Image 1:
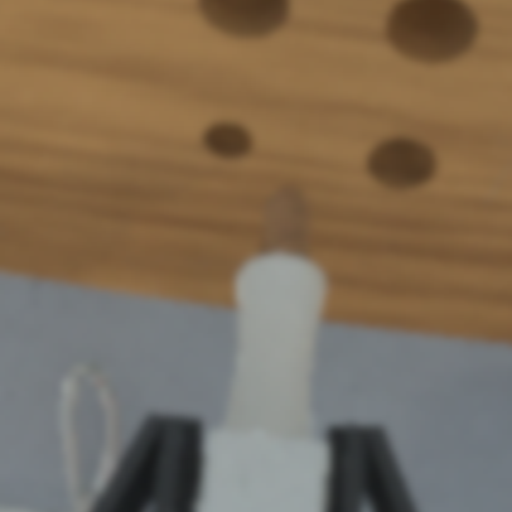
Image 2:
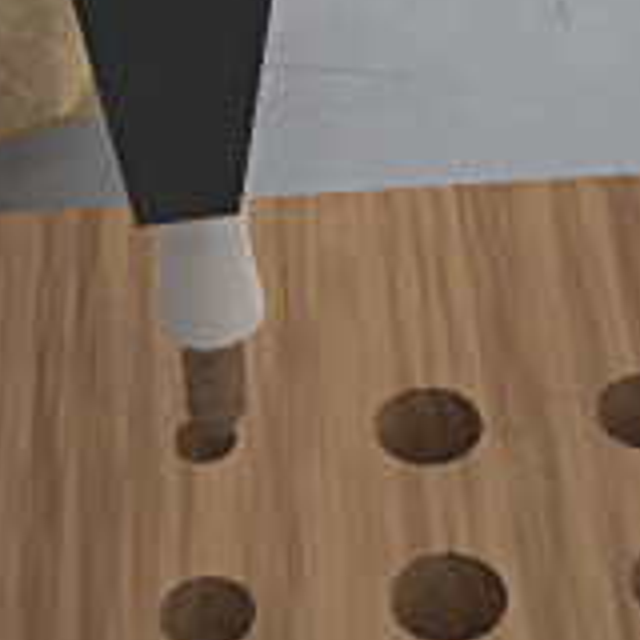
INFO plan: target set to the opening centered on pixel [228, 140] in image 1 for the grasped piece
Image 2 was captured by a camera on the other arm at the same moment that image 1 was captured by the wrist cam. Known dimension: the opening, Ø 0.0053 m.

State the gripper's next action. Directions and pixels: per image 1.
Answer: Shift the grasped piece 7.0 mm left and 1.6 mm to the far side. Then guide it straight in.

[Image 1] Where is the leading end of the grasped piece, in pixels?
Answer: (289, 194)

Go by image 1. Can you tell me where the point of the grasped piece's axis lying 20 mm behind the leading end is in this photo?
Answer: (275, 349)

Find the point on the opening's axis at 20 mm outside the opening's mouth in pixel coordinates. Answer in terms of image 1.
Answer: (203, 281)

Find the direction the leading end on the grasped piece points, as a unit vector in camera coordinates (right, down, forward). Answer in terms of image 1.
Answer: [0.12, -0.56, 0.82]

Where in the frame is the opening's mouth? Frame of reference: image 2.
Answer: (204, 439)

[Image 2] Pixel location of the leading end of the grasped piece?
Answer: (219, 425)

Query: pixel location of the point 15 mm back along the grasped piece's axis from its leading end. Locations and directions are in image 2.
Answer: (206, 281)

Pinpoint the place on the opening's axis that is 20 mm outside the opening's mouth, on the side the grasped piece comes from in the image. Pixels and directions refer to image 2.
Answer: (188, 252)

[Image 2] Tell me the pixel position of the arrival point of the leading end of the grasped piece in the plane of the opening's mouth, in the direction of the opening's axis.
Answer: (225, 501)

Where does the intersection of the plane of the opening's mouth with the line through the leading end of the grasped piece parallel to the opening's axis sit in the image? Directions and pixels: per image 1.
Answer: (296, 139)

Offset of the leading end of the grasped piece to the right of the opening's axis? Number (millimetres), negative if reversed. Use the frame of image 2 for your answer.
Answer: 1.2
